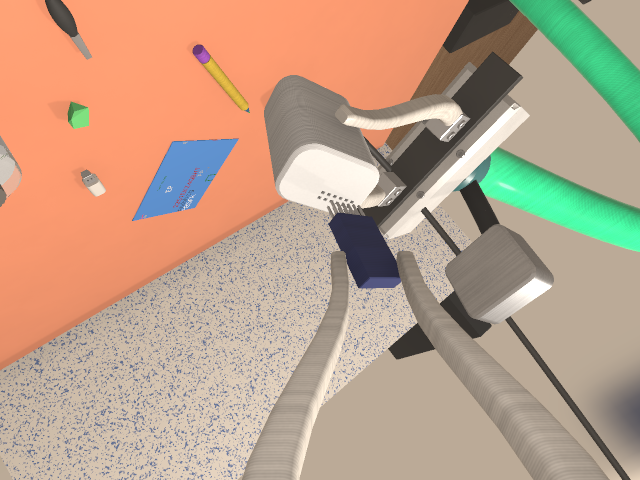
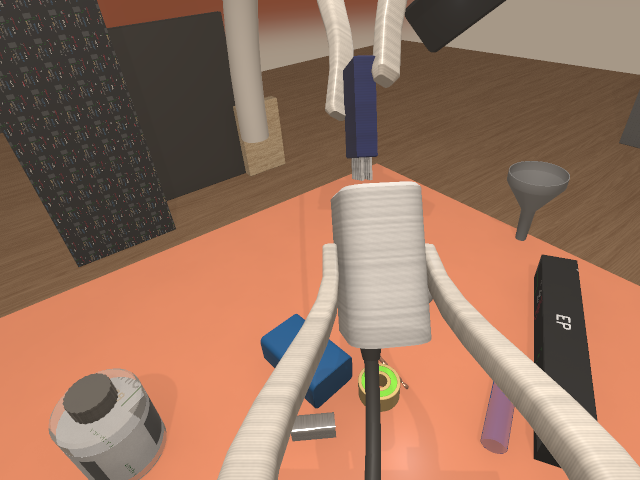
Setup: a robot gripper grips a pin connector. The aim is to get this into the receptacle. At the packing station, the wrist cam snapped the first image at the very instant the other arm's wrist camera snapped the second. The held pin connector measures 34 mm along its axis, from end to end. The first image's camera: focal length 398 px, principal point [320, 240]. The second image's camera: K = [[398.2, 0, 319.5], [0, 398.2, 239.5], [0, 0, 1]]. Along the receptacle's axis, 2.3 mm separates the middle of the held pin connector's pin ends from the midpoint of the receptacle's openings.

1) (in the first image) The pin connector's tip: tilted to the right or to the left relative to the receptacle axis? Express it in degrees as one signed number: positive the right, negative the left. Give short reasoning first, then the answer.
Tip at [343, 206]
30 mm back along its center line: [377, 273]
If it were straight, that would be at [363, 271]
The difference has a component of 13.0 px to the right
At about 3.14 px/mm, that's 13.0 / 3.14 = 4.1 mm
Its rear end leans asin(4.1 / 30) = 8° that way, so its tip points to the left
=> -8
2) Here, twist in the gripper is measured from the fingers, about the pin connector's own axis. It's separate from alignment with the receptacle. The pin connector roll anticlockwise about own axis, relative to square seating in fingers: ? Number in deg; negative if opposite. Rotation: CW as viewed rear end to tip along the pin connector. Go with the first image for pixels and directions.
-31
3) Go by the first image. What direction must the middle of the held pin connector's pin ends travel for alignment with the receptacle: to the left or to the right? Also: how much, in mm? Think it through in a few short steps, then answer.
Tip at [343, 206], receptacle at [335, 200]
Gap along the axis ≈ 2.3 mm
Pushed straight in, it lands at [342, 201]
Its miss has a component of 5.5 px to the right
Scale that way ≈ 2.74 px/mm
Offset = 5.5 / 2.74 = 2.0 mm
=> 2.0 mm left
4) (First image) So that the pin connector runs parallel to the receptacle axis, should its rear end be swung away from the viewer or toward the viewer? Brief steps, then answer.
If it were straight, the pin connector would be seen about 46° from end-on
It's seen about 55° from end-on
Its rear end leans 55 - 46 = 9° away from the viewer, so its tip points toward the viewer
=> toward
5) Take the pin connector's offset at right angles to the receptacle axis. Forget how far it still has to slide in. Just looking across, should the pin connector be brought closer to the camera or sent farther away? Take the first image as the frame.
closer
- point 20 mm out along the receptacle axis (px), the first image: [347, 240]
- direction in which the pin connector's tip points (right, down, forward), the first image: [-0.34, -0.78, 0.53]
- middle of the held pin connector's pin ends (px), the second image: [361, 179]
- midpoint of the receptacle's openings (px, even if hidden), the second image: [360, 188]
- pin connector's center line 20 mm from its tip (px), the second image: [359, 111]
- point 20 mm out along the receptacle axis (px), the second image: [355, 125]
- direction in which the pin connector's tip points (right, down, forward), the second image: [0.05, 0.98, 0.19]
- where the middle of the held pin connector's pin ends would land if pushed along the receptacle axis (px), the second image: [362, 187]
